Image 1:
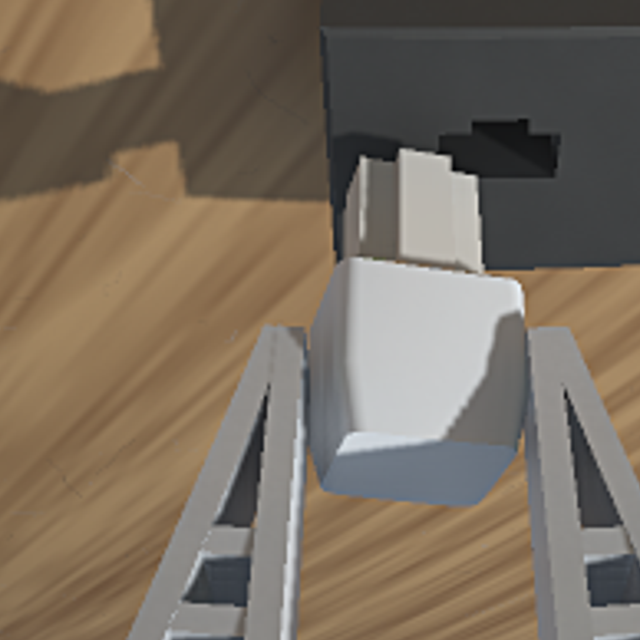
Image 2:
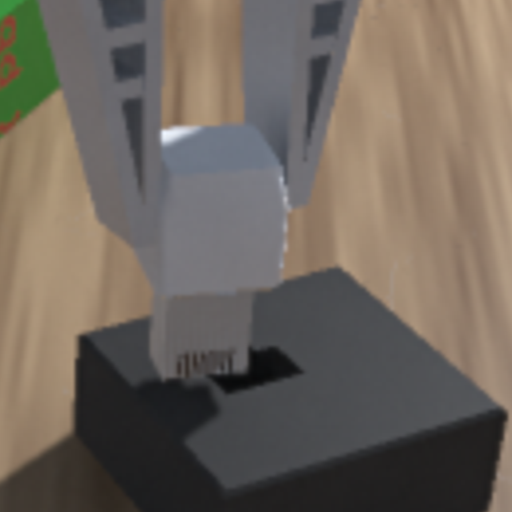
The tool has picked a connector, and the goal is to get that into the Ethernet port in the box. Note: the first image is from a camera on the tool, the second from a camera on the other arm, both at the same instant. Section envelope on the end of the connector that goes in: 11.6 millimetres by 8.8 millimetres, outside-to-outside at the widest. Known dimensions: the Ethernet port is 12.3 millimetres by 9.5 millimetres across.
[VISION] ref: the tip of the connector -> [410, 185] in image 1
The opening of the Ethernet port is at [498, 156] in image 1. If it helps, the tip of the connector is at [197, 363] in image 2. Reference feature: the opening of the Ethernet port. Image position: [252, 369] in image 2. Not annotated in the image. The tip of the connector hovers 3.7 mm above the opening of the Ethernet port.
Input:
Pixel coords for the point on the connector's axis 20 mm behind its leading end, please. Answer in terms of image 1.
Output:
[413, 353]
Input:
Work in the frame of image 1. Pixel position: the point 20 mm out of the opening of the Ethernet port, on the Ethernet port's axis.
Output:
[510, 321]
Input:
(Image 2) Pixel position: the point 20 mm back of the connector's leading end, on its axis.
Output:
[207, 233]
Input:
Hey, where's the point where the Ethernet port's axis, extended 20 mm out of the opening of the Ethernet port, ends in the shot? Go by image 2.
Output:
[265, 245]
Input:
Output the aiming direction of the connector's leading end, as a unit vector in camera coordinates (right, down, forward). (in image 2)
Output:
[0.00, 0.85, 0.53]
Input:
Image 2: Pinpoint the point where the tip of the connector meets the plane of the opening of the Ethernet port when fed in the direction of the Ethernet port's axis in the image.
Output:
[195, 385]
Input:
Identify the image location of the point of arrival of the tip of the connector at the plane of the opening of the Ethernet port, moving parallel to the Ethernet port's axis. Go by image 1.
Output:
[410, 157]
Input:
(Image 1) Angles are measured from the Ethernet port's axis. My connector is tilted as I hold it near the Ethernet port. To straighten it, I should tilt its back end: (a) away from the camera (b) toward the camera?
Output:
a
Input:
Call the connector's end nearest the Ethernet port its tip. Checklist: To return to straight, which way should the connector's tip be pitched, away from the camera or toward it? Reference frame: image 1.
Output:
The tip should be pitched 2° toward the camera.
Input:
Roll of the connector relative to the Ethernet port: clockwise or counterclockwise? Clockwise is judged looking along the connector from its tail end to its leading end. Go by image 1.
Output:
clockwise
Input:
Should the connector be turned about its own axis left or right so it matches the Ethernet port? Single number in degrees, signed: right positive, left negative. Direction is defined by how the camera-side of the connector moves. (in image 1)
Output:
-15
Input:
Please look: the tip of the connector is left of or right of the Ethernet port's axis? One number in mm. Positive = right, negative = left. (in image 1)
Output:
-8.9
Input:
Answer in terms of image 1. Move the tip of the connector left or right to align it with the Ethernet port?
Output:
right
